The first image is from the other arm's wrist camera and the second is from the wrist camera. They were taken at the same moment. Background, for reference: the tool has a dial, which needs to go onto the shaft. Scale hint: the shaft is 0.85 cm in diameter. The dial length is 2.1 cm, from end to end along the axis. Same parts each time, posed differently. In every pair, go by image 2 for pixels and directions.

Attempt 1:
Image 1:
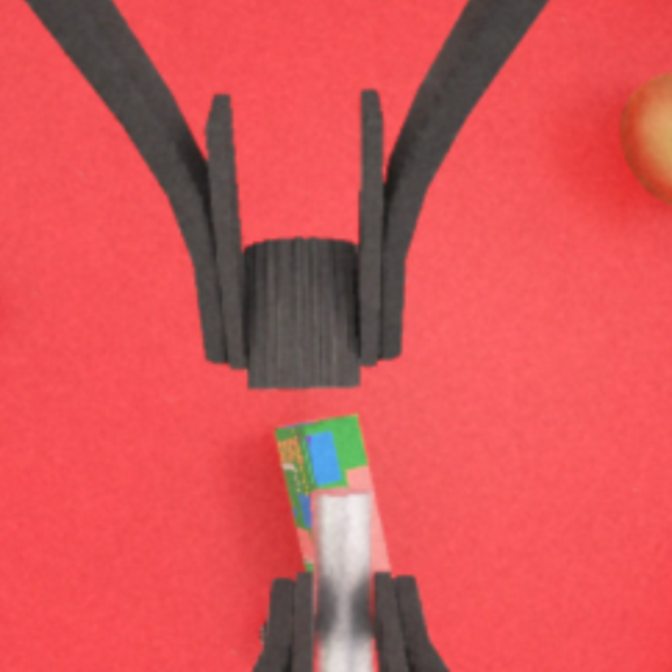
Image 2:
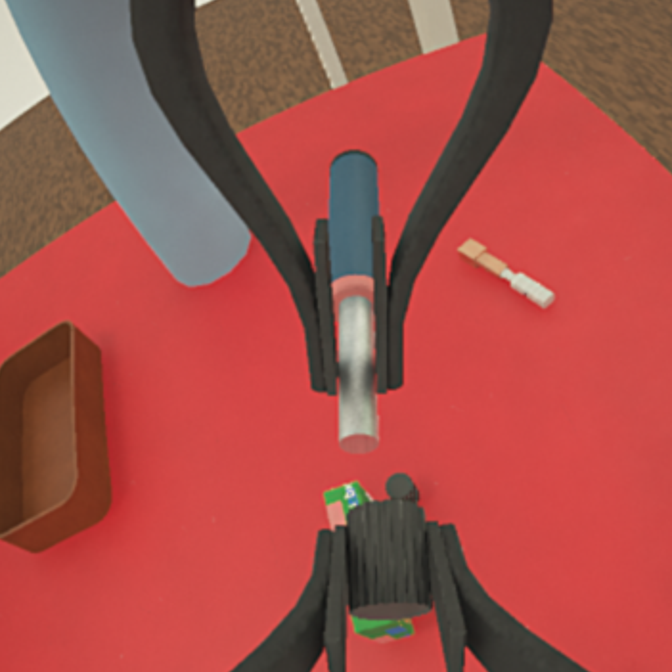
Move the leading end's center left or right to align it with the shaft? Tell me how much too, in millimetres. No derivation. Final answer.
Left, 5.0 mm
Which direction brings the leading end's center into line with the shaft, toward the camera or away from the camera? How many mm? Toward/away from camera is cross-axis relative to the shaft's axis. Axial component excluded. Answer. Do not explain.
Toward, 4.8 mm
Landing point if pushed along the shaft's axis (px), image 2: (382, 454)
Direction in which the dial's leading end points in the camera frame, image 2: [-0.05, -0.88, 0.48]

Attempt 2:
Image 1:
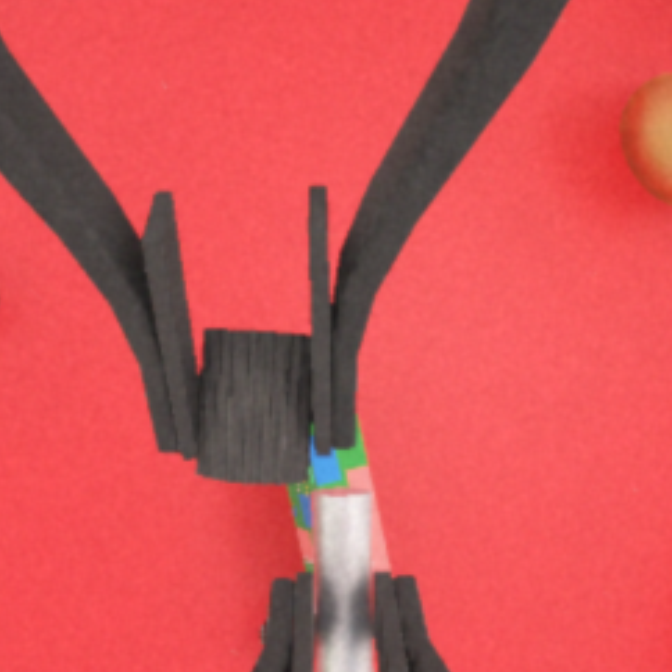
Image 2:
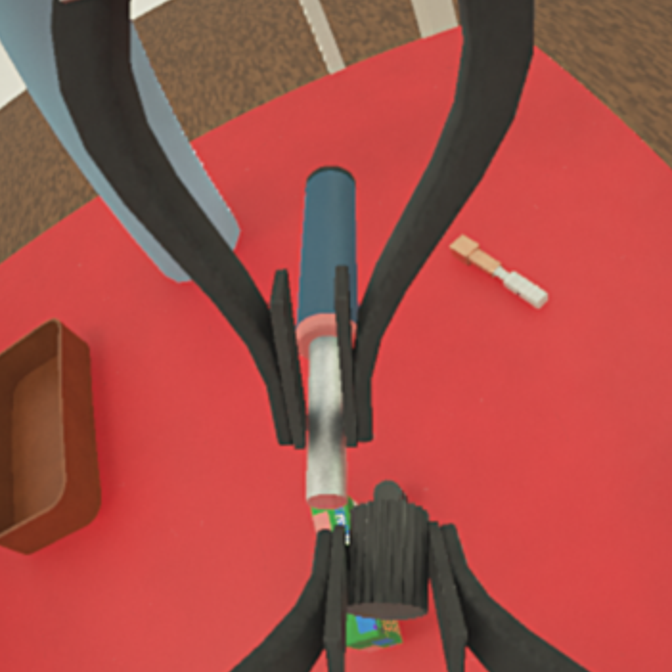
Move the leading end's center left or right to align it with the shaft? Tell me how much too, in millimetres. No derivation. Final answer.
Left, 12.8 mm
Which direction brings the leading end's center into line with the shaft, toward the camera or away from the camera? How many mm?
Toward, 2.9 mm
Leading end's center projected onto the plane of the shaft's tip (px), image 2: (389, 505)
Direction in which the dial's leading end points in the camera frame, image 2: [0.04, -0.88, 0.48]

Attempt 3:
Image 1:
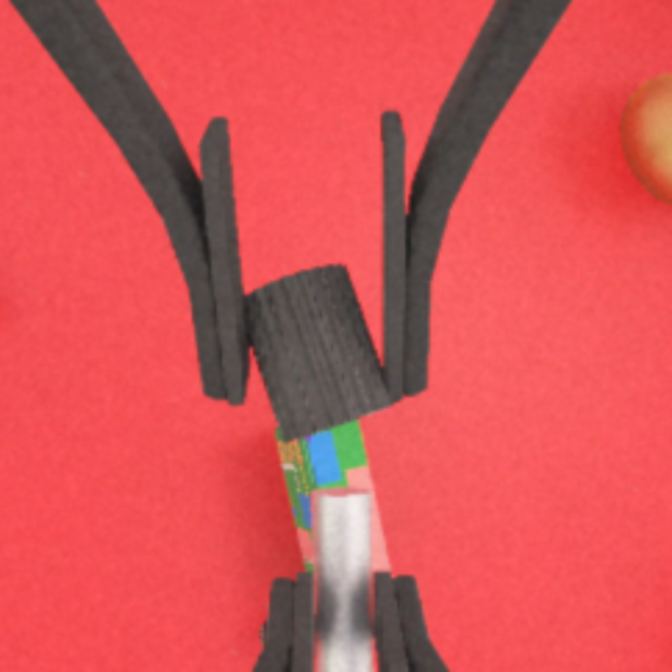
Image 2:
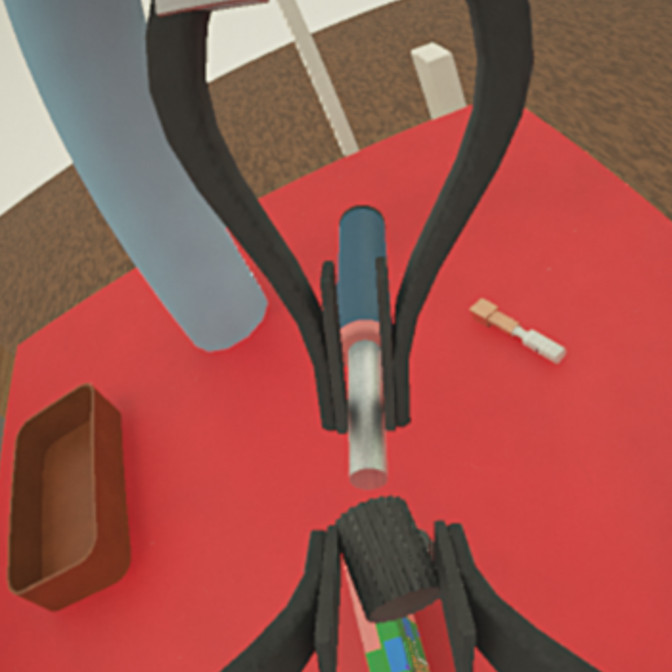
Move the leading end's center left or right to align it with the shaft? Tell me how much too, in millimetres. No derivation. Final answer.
0.0 mm
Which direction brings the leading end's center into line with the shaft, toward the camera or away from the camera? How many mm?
0.0 mm
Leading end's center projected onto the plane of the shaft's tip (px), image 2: (368, 479)
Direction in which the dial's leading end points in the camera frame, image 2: [-0.35, -0.79, 0.51]

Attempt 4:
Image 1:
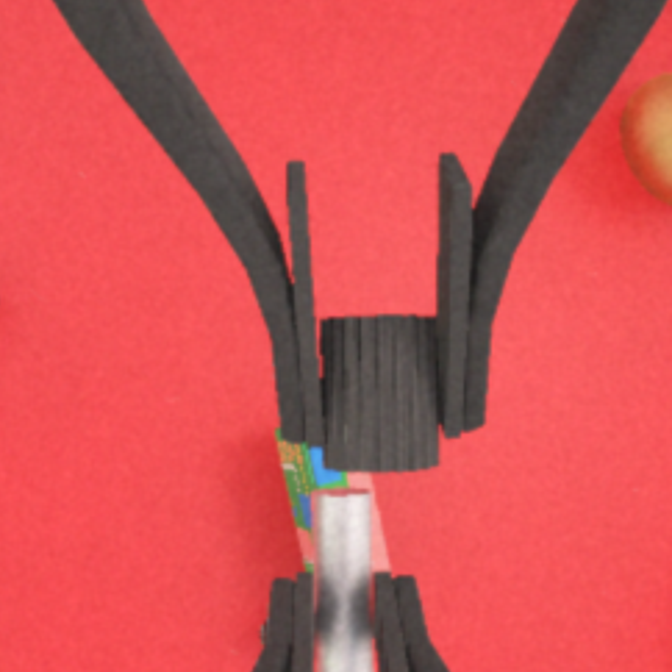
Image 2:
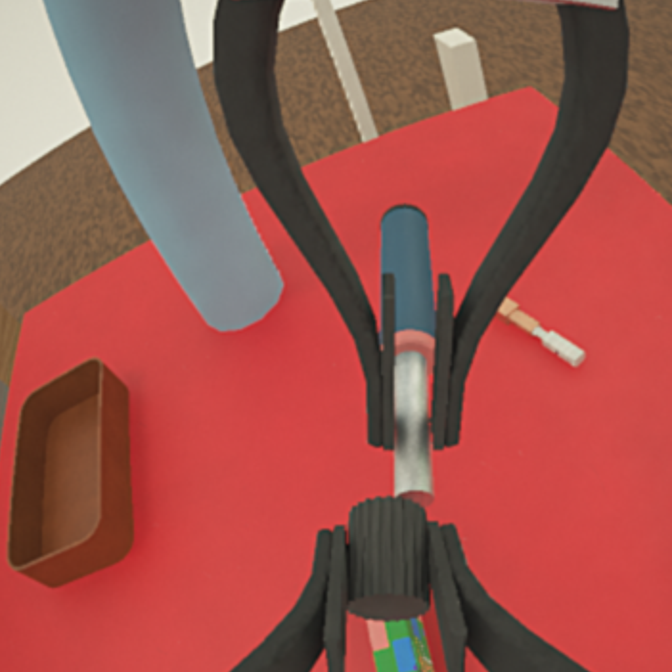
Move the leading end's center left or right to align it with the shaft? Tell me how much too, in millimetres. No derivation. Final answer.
Right, 5.7 mm
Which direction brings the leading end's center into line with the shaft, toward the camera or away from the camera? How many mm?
Toward, 0.1 mm
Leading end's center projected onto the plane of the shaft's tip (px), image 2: (387, 500)
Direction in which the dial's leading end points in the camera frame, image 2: [-0.01, -0.81, 0.59]

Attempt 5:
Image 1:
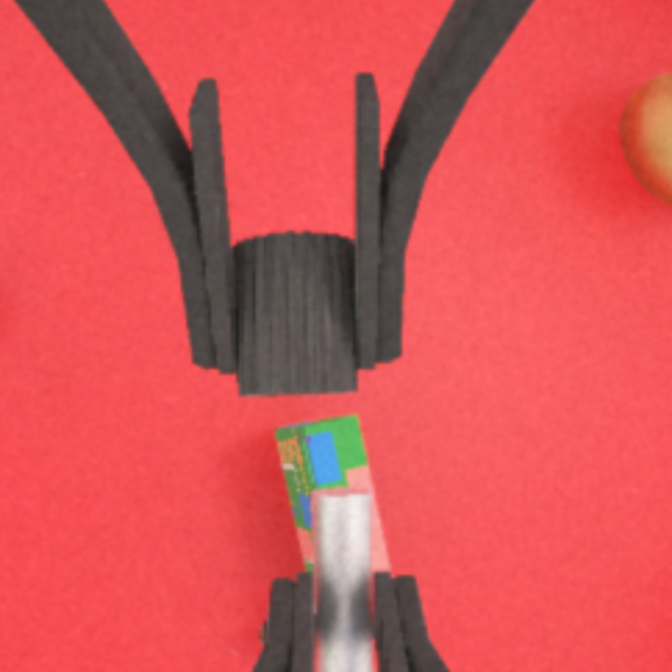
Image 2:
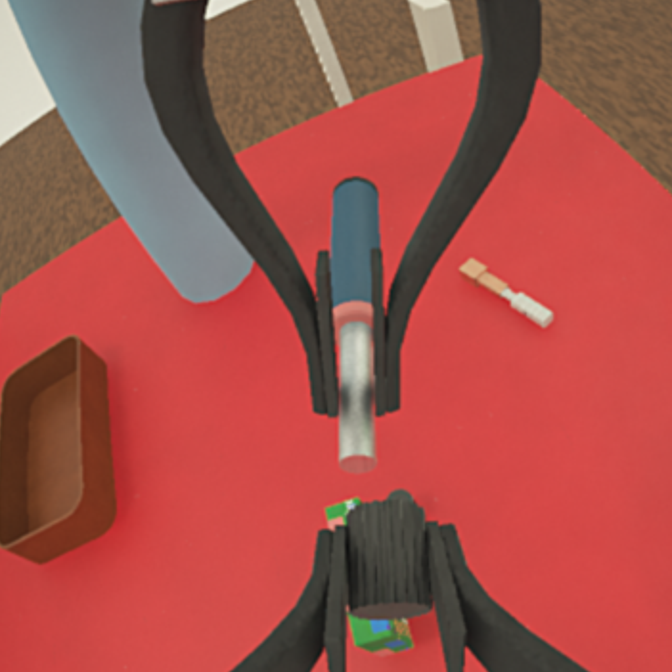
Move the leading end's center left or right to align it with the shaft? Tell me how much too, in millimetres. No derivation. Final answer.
Left, 5.6 mm
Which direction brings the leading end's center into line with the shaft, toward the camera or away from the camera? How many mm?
Away, 2.8 mm
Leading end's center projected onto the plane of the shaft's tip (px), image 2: (383, 457)
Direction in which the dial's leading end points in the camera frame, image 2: [-0.05, -0.88, 0.48]

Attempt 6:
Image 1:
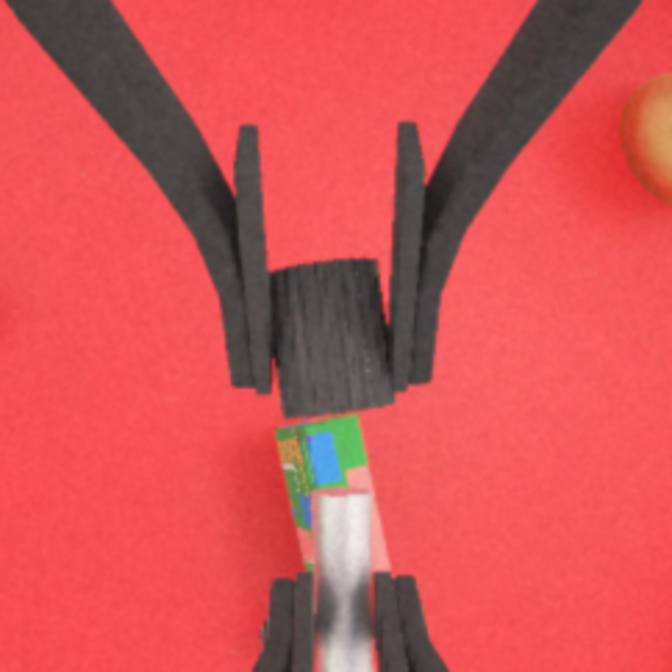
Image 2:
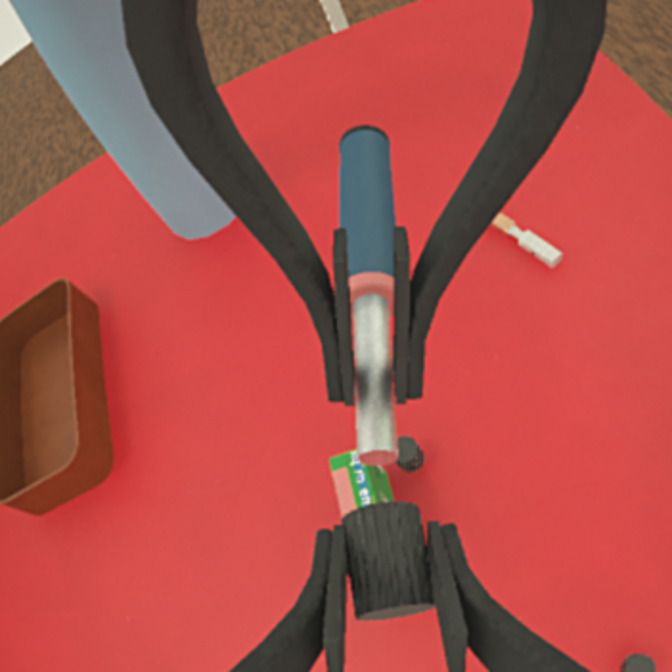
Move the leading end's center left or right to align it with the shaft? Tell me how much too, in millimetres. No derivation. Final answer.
Right, 0.1 mm
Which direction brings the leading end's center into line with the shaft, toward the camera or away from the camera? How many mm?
Toward, 3.7 mm
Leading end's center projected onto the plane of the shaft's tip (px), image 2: (377, 464)
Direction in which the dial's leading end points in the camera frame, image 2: [-0.16, -0.90, 0.41]
